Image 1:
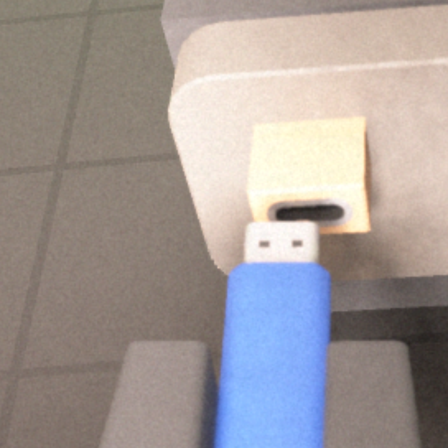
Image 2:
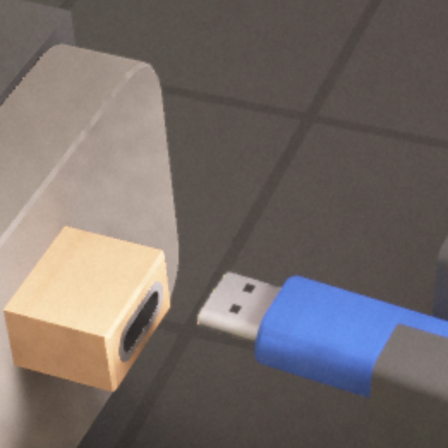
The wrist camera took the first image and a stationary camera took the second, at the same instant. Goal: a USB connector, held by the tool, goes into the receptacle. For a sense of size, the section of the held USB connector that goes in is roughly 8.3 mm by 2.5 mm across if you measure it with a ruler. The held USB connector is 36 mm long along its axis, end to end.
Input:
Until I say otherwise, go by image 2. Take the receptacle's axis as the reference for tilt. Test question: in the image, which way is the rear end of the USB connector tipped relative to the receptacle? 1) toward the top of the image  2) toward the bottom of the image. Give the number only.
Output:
2
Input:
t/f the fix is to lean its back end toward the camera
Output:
true
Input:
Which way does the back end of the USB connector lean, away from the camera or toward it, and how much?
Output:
Away from the camera, 3.7 degrees.
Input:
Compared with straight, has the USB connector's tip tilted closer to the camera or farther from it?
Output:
Closer to the camera.
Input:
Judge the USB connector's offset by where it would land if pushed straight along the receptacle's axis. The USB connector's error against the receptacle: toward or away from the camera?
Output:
Toward
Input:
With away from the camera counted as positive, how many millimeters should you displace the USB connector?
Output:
7.0 mm
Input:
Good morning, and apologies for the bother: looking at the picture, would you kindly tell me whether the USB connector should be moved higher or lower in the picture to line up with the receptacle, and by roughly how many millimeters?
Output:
Lower, by 4.3 mm
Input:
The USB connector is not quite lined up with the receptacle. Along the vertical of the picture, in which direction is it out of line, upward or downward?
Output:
Upward
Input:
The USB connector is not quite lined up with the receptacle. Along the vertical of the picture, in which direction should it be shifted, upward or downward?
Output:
Downward
